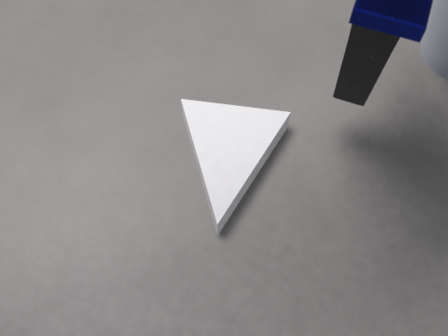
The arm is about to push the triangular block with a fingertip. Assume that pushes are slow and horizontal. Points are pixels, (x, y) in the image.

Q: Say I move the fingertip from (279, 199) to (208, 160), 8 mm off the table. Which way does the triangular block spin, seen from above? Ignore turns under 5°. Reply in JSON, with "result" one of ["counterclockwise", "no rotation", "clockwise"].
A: {"result": "clockwise"}
